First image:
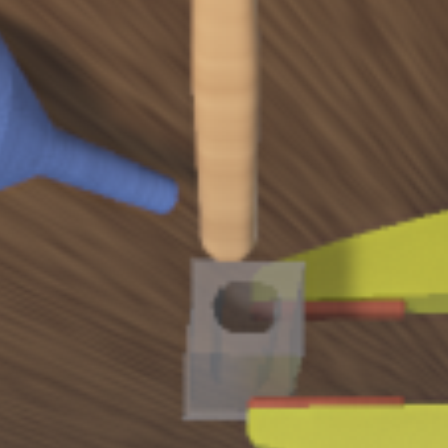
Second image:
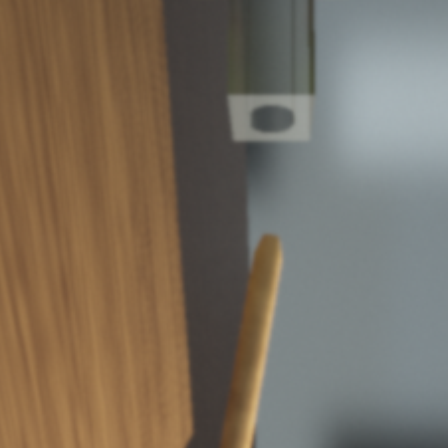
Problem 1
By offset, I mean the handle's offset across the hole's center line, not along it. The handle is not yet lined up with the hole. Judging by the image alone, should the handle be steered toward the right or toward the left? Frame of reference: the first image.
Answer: Toward the right
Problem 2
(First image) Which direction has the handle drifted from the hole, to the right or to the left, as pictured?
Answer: It has drifted to the left.
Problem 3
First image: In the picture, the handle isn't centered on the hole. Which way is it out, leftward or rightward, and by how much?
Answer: Leftward, 3.7 mm
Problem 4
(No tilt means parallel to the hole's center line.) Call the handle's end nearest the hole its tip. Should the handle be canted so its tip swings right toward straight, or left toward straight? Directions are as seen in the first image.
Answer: Left
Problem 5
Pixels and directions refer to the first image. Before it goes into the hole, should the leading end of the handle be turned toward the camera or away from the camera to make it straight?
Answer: away
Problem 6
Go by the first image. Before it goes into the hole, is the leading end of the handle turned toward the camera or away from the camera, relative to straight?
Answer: toward
